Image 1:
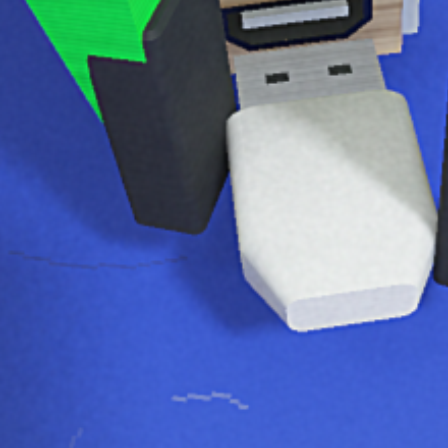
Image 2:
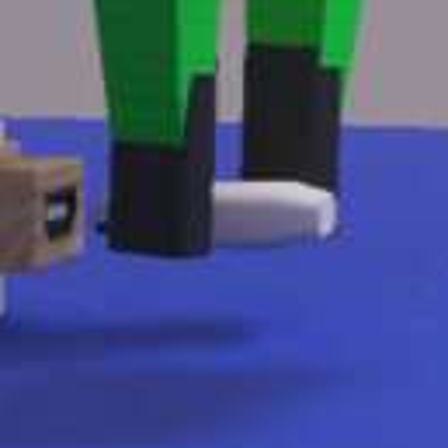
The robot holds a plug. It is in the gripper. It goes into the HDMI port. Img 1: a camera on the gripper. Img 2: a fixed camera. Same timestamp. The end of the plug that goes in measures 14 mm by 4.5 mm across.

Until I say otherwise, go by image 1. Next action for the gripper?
It's lined up and straight, so guide it straight in.
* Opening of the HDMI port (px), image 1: (296, 21)
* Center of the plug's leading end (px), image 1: (304, 61)
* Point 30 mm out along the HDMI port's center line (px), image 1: (340, 243)
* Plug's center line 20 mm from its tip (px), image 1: (333, 211)
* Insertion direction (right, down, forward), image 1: [-0.17, -0.87, 0.46]
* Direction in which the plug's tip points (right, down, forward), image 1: [-0.17, -0.87, 0.46]
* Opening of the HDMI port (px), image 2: (60, 213)
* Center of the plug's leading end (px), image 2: (105, 213)
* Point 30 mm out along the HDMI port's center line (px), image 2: (276, 215)
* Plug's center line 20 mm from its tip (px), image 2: (250, 214)
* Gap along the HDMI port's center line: 6.3 mm
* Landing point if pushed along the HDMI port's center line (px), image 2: (60, 213)
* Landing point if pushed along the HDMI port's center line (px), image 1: (296, 21)
